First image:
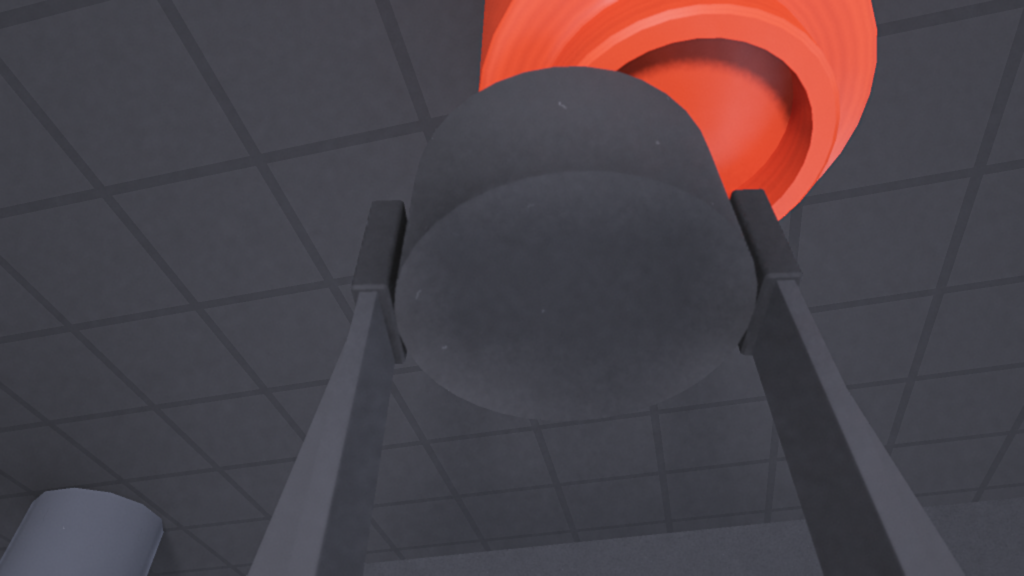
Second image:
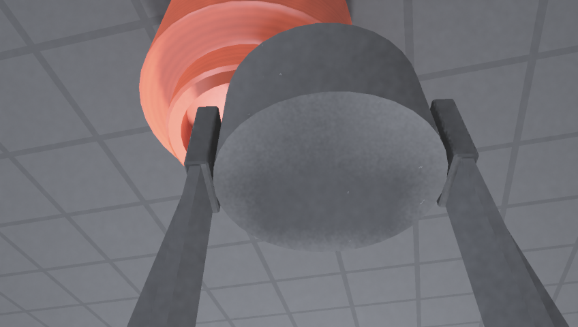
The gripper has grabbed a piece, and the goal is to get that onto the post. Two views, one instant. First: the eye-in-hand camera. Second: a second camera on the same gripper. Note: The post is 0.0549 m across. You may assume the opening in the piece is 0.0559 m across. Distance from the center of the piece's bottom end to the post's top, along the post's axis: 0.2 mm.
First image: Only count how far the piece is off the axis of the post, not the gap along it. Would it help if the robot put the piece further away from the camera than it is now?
No
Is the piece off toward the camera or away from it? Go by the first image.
away
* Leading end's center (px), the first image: (562, 205)
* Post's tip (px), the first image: (685, 156)
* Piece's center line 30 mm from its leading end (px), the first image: (573, 317)
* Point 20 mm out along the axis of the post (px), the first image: (708, 224)
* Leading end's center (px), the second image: (322, 112)
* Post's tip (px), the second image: (251, 140)
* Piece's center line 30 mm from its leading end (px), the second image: (328, 185)
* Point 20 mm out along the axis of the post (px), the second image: (247, 185)
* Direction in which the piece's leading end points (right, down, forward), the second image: [0.00, -0.70, 0.71]
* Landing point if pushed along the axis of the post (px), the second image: (322, 112)
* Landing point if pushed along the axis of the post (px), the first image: (562, 205)
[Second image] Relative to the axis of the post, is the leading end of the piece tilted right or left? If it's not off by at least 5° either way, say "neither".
neither
